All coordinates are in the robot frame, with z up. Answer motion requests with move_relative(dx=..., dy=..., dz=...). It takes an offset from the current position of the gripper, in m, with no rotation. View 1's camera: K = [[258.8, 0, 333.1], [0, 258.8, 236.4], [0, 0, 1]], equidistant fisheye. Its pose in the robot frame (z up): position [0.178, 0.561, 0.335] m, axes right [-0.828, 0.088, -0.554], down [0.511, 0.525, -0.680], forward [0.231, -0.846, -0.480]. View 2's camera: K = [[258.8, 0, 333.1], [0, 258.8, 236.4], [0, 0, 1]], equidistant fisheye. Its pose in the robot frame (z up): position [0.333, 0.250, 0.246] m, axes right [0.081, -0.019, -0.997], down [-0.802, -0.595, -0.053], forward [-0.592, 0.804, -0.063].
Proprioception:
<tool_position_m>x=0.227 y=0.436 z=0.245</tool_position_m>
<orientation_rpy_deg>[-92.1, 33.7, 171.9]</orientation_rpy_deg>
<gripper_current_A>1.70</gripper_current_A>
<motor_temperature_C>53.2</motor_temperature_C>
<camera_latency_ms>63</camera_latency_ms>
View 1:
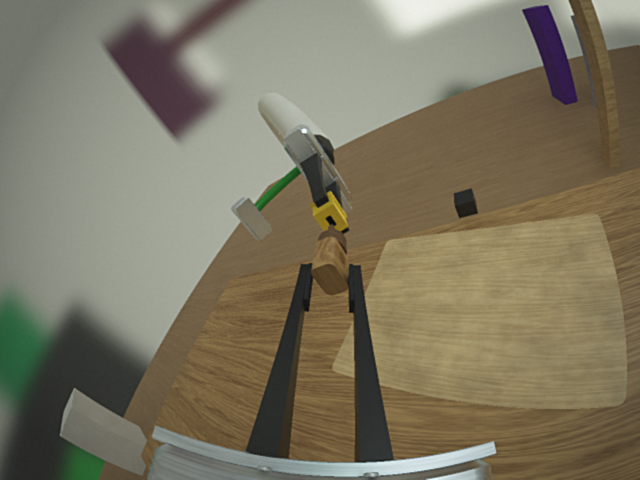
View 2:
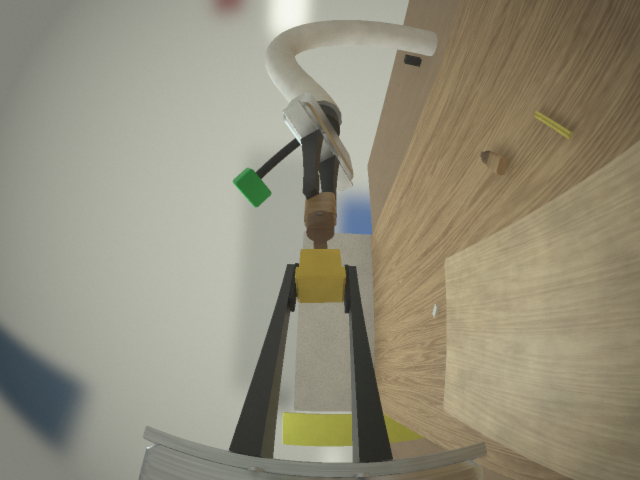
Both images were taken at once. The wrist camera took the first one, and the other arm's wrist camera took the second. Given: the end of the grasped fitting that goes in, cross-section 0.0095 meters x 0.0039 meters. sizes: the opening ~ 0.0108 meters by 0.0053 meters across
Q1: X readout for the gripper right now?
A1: 0.227
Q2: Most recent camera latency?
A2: 63 ms
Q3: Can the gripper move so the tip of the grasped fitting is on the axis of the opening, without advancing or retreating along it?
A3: move_relative(dx=0.000, dy=0.000, dz=0.000)
